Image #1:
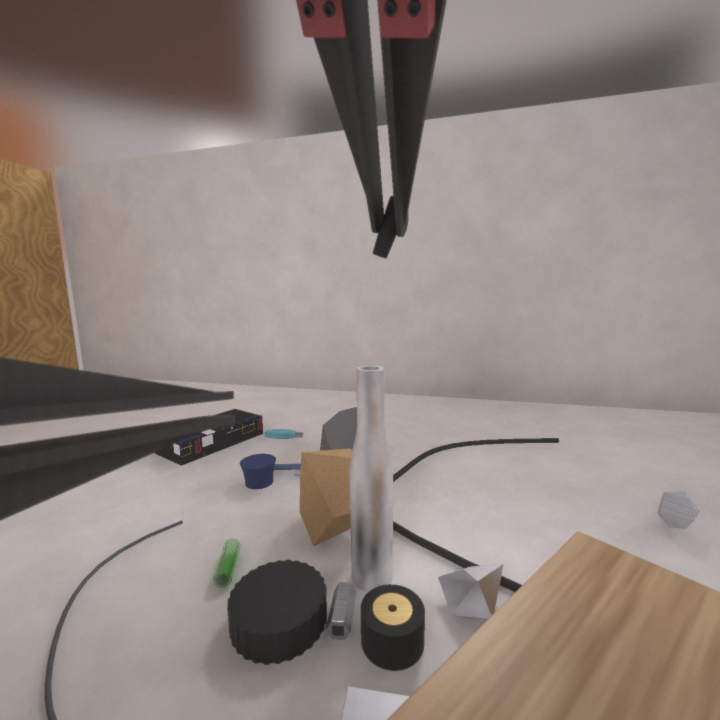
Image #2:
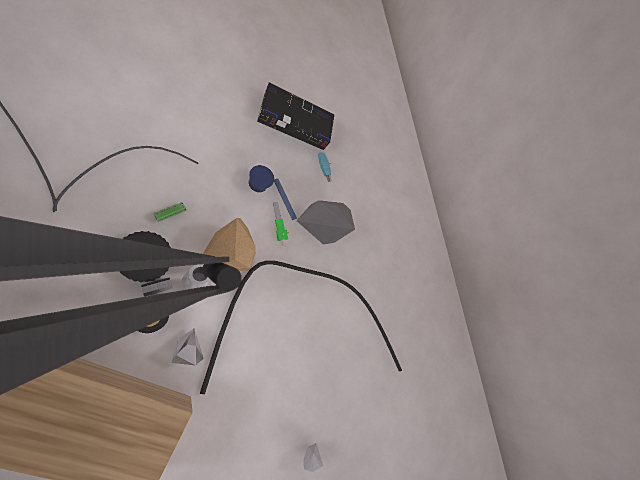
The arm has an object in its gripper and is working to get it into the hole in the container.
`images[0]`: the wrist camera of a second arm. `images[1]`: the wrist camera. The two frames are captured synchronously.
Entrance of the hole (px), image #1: (370, 368)
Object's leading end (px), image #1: (379, 255)
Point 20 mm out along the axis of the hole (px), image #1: (369, 336)
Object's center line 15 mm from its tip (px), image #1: (388, 231)
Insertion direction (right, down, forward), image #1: [0.01, 0.98, 0.18]
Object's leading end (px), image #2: (210, 267)
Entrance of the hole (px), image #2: (200, 274)
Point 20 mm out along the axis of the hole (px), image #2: (202, 270)
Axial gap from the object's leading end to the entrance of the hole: 68.1 mm
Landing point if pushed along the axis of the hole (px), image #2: (203, 281)
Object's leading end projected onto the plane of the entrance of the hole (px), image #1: (380, 368)
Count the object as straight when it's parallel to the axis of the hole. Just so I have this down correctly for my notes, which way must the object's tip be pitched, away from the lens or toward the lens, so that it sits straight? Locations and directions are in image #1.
Away
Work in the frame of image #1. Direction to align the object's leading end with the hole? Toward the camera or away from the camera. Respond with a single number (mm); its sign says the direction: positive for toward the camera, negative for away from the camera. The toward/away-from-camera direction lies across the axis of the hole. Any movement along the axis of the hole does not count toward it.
-0.1
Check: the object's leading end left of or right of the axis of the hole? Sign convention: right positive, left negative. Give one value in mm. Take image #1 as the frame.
+6.1
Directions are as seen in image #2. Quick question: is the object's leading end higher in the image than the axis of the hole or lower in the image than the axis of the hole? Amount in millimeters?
5.6 mm lower
